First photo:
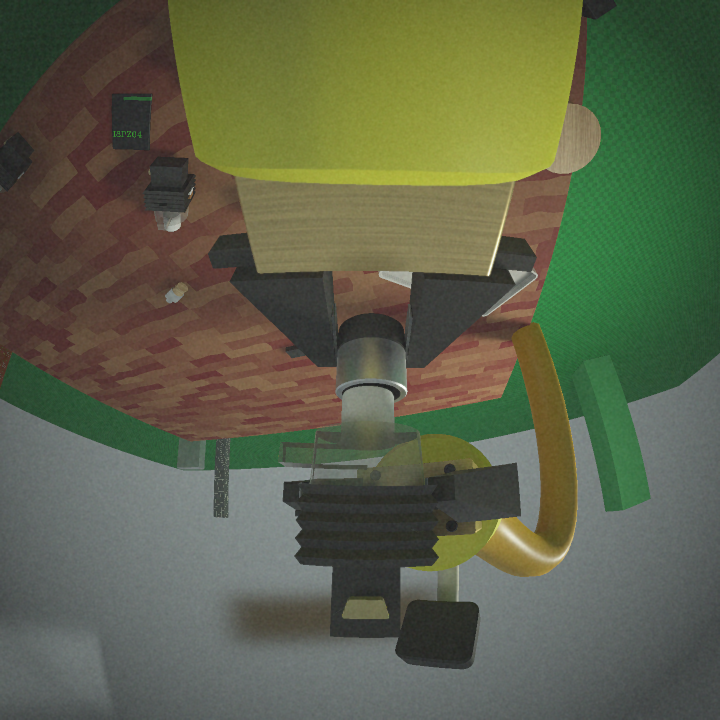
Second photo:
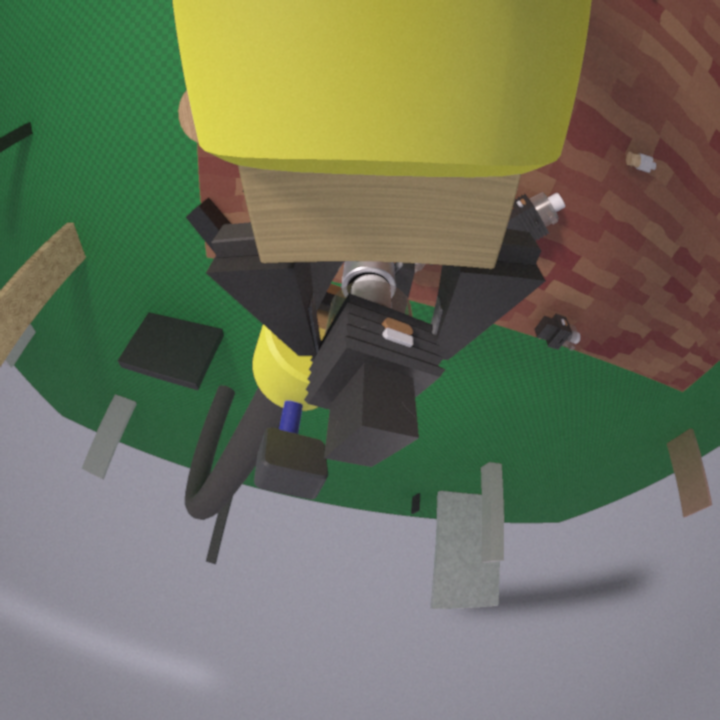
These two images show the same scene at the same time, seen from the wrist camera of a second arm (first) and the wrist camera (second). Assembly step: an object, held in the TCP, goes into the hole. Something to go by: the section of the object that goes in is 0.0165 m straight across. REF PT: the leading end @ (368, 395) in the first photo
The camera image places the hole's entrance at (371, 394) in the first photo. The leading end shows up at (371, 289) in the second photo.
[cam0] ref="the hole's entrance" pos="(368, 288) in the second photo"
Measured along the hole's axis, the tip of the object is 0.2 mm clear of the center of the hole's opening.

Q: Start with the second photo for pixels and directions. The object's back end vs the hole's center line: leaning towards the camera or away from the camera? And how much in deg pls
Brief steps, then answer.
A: If it were straight, the object would be seen about 41° from end-on
It's seen about 41° from end-on
Its back end leans 41 - 41 = 0°
=> 0 degrees
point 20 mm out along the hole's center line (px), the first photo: (370, 456)
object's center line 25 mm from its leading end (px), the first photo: (367, 473)
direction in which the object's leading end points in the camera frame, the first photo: [0.02, -0.89, 0.46]
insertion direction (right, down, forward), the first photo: [0.02, -0.89, 0.46]
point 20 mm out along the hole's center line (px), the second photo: (367, 323)
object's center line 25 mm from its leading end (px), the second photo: (370, 333)
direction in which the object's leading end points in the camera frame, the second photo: [0.04, -0.80, 0.60]
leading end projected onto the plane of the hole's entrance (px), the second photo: (371, 289)
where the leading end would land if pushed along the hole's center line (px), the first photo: (368, 394)
